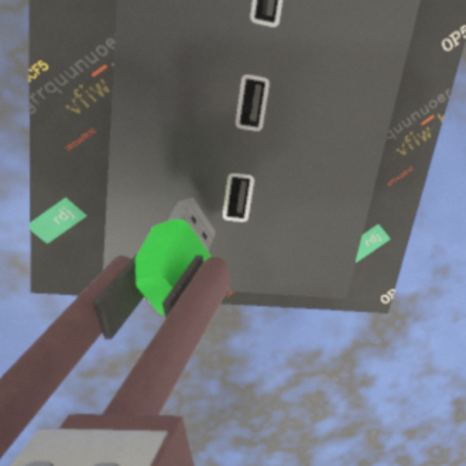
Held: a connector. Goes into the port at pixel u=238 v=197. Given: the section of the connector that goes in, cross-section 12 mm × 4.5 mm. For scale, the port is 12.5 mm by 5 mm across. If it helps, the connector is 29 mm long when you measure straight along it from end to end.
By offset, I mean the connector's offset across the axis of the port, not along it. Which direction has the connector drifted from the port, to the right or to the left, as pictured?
It has drifted to the left.

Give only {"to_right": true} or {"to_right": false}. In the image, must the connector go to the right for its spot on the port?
{"to_right": true}

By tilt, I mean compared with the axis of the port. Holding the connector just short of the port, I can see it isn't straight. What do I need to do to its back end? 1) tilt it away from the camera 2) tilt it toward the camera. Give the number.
2

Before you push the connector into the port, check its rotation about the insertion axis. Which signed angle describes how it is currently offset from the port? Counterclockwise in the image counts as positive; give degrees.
+34°

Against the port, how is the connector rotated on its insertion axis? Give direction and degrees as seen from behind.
Anticlockwise 34°

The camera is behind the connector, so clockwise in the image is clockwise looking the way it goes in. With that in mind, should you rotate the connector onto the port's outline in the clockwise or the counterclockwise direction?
Rotate it in the clockwise direction.

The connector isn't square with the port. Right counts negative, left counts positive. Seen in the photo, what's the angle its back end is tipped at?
8°

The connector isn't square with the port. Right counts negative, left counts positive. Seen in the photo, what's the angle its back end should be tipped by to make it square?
-8°

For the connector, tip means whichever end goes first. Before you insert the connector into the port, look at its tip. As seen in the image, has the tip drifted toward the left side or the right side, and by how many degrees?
The right side, 8 degrees

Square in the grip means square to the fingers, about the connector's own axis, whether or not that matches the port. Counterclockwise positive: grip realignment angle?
-18°

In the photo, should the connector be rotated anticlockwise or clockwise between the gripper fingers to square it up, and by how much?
It should be rotated 18° clockwise between the fingers.

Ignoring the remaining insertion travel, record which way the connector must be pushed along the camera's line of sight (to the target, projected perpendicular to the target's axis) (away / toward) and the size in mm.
Toward, 4.2 mm
